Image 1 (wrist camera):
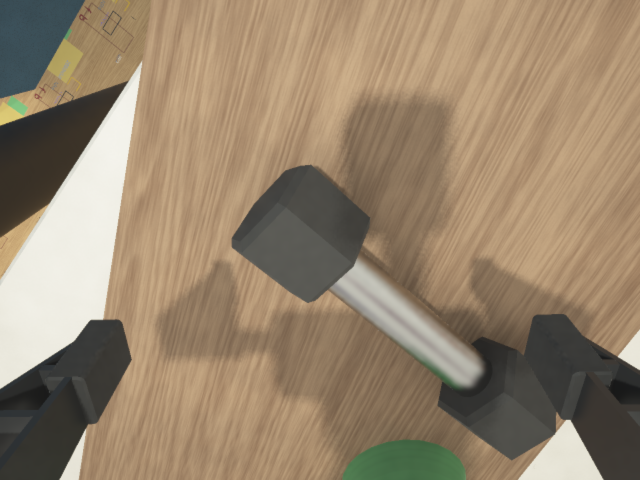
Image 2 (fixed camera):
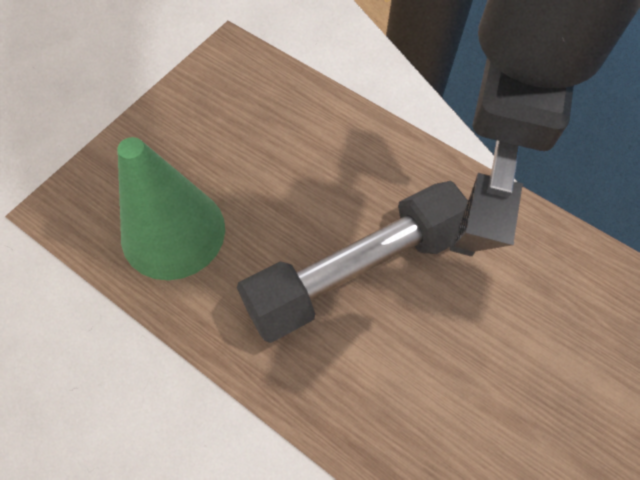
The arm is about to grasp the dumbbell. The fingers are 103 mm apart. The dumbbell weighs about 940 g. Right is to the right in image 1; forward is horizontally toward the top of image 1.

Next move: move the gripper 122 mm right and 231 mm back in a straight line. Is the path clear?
No
